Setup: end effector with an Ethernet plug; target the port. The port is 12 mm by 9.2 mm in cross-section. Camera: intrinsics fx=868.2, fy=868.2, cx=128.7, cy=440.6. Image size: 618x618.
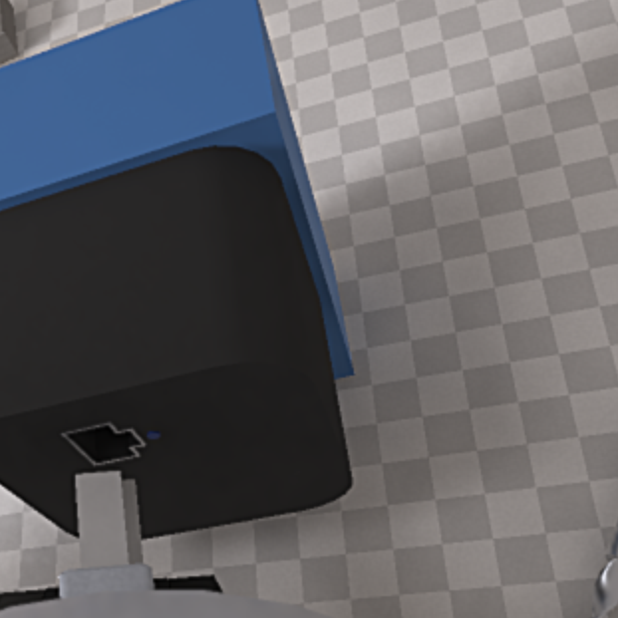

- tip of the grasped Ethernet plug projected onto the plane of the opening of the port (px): [97, 445]
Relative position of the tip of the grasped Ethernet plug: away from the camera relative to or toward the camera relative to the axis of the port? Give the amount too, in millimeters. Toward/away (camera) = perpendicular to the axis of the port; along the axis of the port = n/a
0.3 mm away
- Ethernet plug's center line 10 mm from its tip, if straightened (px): [101, 550]
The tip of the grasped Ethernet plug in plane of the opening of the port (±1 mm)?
no
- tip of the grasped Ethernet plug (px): [98, 487]
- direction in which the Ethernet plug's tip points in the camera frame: [-0.09, -0.88, 0.46]
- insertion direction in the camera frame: [-0.05, -0.90, 0.44]
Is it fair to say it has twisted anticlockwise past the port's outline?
No
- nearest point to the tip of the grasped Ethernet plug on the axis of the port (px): [103, 487]
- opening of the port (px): [102, 444]
